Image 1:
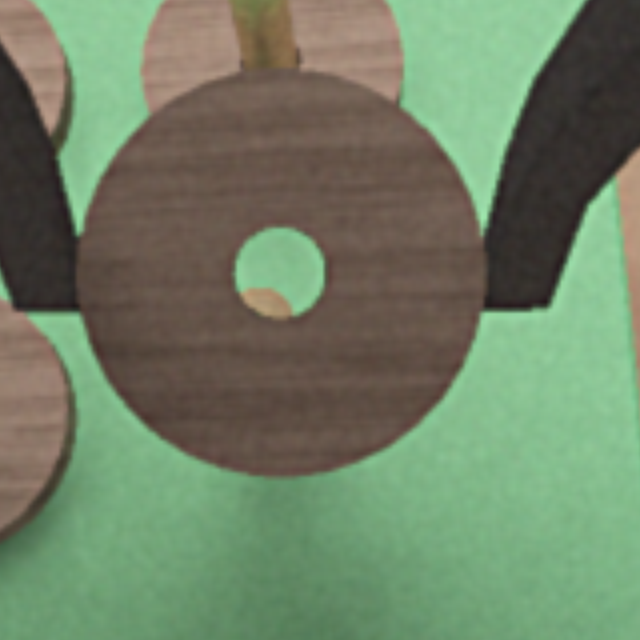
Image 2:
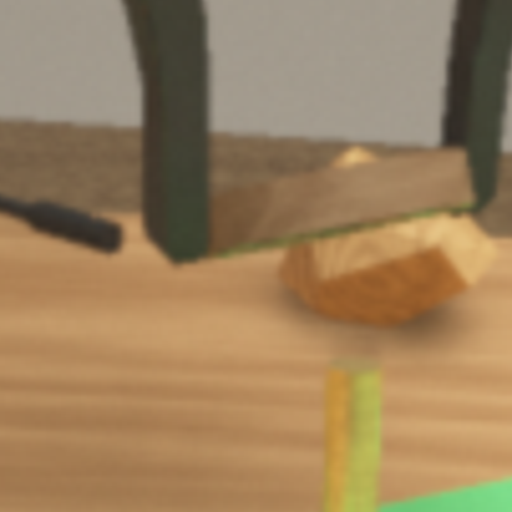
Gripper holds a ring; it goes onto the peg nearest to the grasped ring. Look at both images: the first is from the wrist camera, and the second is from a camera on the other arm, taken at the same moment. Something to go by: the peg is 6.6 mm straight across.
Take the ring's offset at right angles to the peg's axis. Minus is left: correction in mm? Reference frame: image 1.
-3 mm
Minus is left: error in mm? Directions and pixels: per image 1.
3 mm
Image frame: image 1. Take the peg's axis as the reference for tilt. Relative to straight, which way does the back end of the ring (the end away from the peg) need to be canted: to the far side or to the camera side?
Far side
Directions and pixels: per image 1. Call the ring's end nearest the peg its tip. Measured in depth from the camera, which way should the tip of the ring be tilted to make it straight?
Toward the camera
